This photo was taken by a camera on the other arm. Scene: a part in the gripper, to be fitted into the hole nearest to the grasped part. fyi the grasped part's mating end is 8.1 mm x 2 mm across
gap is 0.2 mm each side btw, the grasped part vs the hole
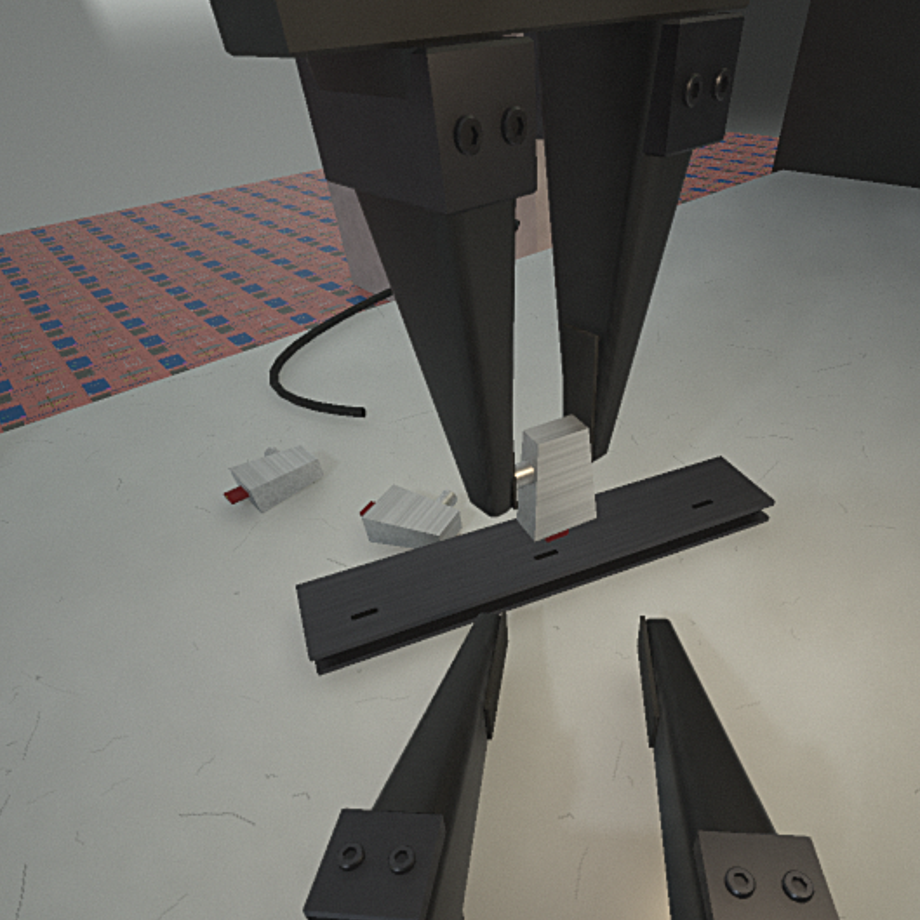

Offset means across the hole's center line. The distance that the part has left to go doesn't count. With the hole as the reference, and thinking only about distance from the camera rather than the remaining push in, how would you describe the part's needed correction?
Further from the camera
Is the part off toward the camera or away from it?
toward
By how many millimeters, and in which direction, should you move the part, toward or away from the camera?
4.1 mm away from the camera
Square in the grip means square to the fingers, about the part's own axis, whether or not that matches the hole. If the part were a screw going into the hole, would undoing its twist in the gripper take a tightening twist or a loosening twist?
It would take a loosening twist of 13 degrees.
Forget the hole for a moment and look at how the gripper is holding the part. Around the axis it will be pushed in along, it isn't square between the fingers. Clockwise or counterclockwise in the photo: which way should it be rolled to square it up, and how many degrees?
counterclockwise, 13 degrees
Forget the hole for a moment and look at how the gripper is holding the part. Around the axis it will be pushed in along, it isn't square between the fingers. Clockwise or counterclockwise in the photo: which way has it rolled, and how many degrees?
clockwise, 13 degrees
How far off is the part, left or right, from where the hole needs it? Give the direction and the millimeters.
3.4 mm right
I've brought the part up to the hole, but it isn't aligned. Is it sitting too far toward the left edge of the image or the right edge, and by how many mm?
The right edge, 3.4 mm
